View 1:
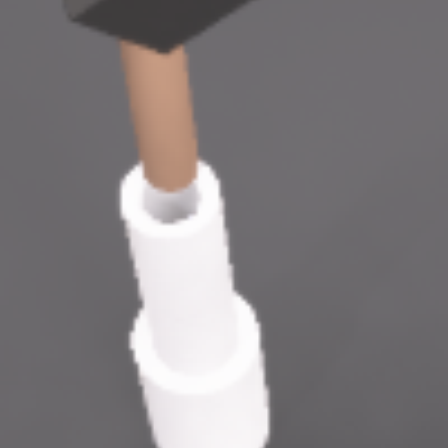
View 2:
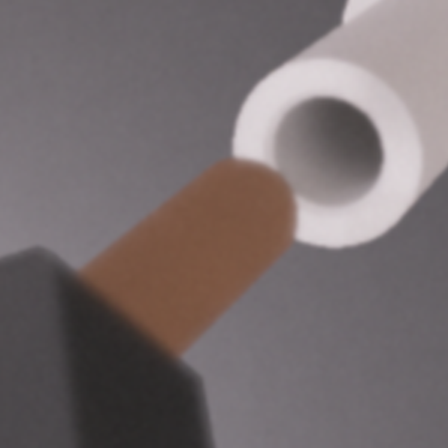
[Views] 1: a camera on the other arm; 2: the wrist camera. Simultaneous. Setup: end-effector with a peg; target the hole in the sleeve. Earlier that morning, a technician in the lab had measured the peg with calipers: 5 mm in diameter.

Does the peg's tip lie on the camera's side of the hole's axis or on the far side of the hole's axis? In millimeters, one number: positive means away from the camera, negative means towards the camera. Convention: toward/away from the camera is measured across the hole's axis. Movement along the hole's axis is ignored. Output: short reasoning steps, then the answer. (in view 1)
View 1: tip at (170, 167), hole at (170, 195)
View 2: tip at (244, 211), hole at (326, 153)
Let g be the gap along the axis, d the offset away from view 1's camera, and s the offset to the right in view 1
s ≈ 0.5 mm
In view 1 it looks 2.4 mm out along the axis: 0.53 g + 0.85 d = 2.4
In view 2 it looks 4.4 mm out along the axis: 0.35 g - 0.84 d + 0.42 s = 4.4
Solving: g = 7.5 mm, d = -1.9 mm
=> -1.9
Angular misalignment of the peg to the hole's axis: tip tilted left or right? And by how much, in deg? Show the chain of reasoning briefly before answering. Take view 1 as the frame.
Tip at (170, 167)
10 mm back along its center line: (160, 103)
If it were straight, that would be at (159, 102)
The difference has a component of 1.3 px right
At about 12.17 px/mm, that's 1.3 / 12.17 = 0.1 mm
Its rear end leans asin(0.1 / 10) = 1° that way, so its tip points left
=> 1° left
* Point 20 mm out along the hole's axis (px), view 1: (147, 67)
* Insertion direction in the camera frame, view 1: [-0.02, 0.41, 0.91]
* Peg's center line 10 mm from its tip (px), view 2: (170, 277)
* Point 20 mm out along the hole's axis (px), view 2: (192, 271)
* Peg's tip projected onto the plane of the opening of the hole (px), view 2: (291, 171)
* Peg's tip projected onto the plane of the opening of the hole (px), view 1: (178, 212)
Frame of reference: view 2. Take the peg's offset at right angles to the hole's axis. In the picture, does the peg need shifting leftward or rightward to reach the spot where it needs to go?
It needs shifting rightward.
